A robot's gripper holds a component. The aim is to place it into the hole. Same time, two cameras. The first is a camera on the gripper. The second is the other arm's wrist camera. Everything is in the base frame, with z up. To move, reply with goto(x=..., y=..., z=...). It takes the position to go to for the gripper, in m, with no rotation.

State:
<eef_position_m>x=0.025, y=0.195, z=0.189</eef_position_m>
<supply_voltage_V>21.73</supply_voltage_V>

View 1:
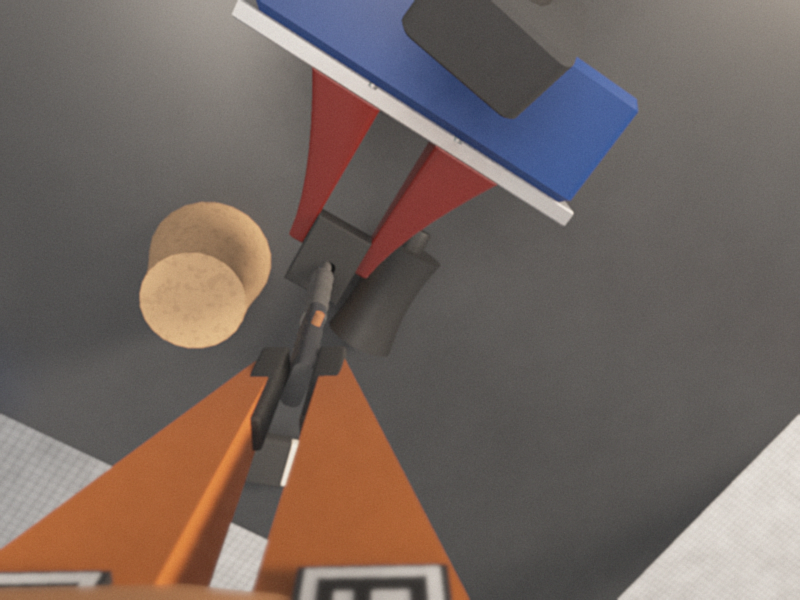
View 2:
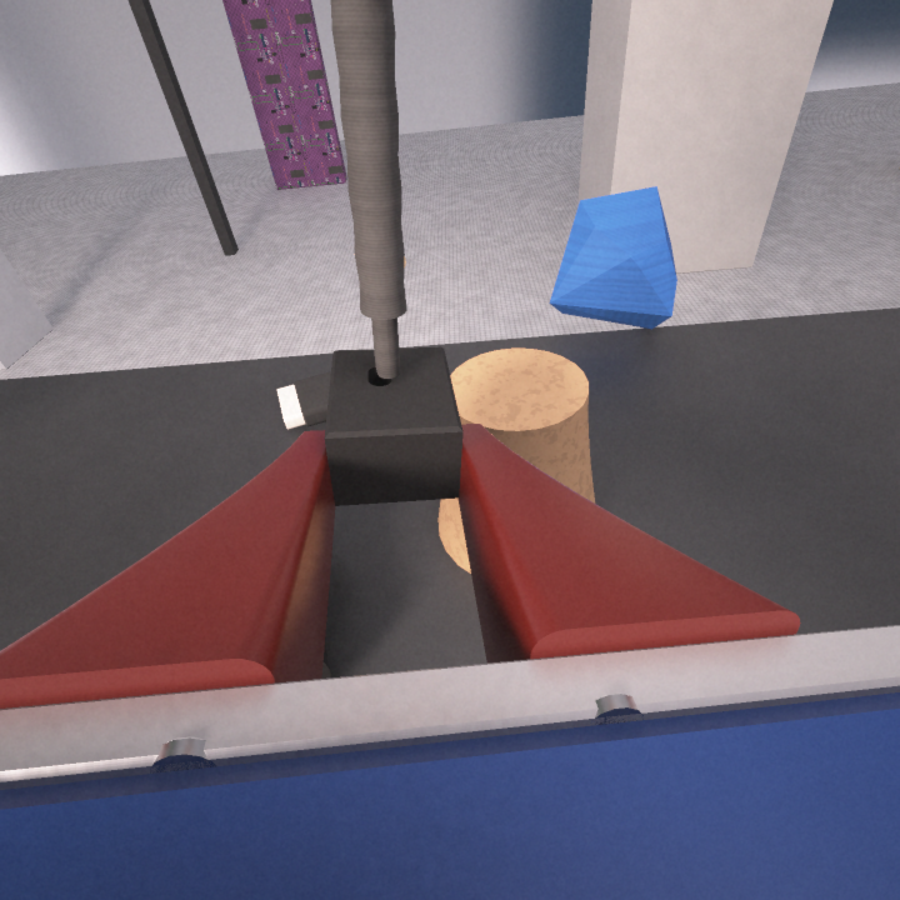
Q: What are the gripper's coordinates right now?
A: x=0.025, y=0.195, z=0.189
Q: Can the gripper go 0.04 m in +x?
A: goto(x=0.065, y=0.195, z=0.189)
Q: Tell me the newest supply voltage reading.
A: 21.73 V
